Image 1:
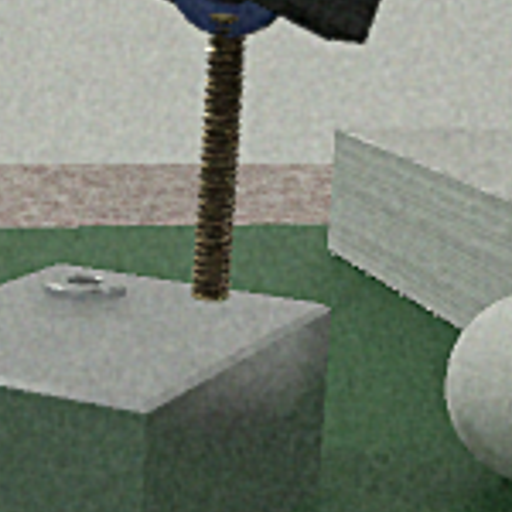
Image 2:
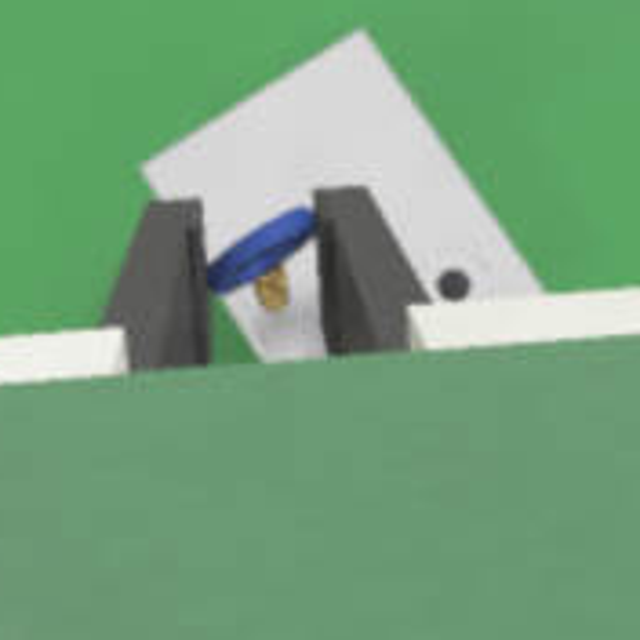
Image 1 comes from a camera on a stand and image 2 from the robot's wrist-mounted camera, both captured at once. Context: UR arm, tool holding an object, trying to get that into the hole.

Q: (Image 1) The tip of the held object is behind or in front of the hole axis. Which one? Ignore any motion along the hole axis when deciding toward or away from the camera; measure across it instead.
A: in front

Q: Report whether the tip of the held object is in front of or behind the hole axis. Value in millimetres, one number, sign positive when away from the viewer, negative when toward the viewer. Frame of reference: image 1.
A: -22.3
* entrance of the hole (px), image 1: (84, 279)
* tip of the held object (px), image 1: (210, 297)
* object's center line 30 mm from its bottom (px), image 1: (226, 52)
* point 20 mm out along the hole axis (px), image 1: (90, 133)
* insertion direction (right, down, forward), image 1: [-0.04, 0.97, 0.22]
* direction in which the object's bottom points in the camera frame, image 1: [-0.05, 0.97, 0.23]
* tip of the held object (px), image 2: (273, 295)
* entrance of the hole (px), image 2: (454, 284)
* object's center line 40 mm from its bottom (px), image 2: (261, 251)
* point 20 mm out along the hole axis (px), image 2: (469, 263)
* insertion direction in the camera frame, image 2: [0.01, 0.21, 0.98]
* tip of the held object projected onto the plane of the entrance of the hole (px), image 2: (274, 299)
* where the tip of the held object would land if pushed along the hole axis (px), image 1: (208, 326)
